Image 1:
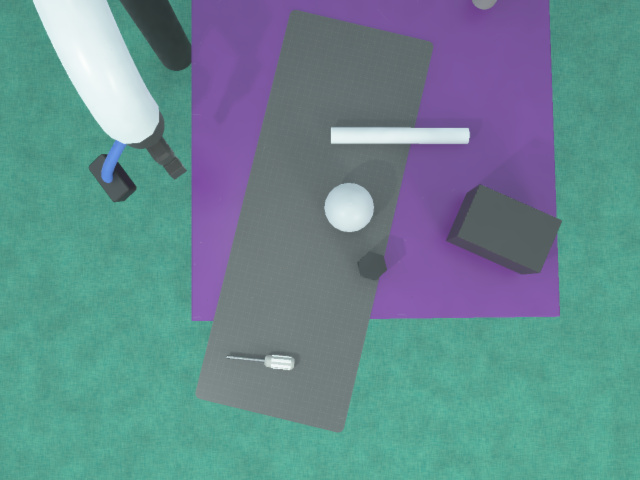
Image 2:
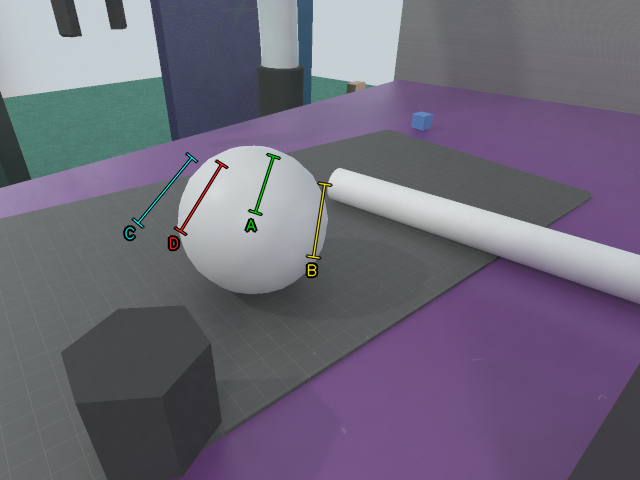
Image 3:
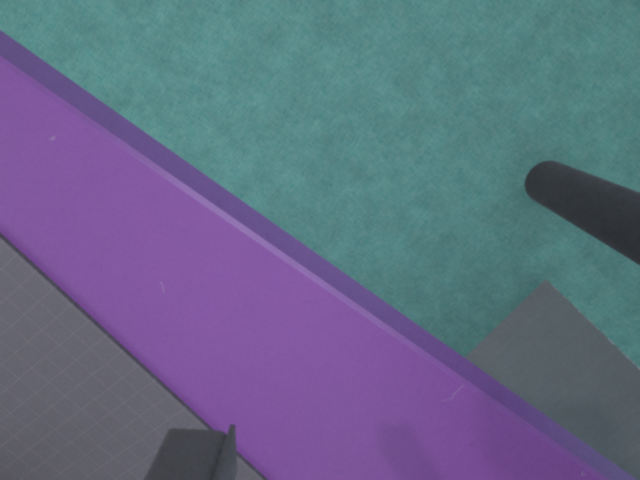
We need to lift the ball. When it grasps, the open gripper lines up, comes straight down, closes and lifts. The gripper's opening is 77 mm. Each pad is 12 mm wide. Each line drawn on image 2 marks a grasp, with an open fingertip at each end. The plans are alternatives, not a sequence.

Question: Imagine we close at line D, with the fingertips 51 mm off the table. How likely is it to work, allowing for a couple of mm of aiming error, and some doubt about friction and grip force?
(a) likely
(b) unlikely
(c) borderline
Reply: b

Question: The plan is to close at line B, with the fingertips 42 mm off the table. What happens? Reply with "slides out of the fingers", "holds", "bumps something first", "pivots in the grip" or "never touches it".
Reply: slides out of the fingers
